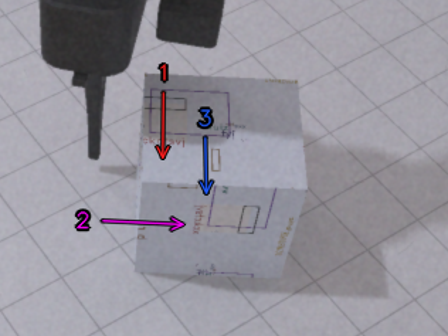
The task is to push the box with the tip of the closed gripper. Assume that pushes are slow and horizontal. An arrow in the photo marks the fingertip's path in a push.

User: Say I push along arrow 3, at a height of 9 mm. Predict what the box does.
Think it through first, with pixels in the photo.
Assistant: The push goes from (205, 137) to (206, 192).
In the photo, it goes mostly down.
The center of mass is at (213, 178). Projected to the push's height, it's at (207, 214).
The push's line passes through the center of mass.
Pushing down, through the center of mass, slides it with almost no turn.
Answer: It slides along with almost no turn.
